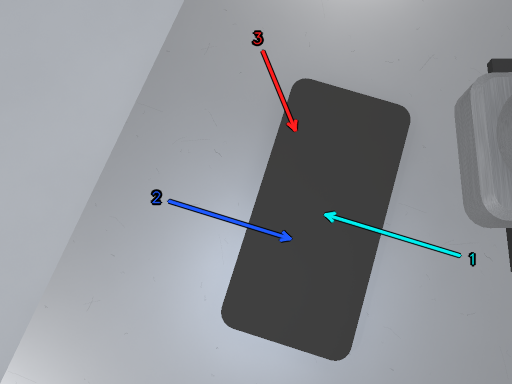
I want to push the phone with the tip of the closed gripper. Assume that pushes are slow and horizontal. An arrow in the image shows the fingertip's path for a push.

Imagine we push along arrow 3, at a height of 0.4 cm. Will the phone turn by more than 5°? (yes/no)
yes
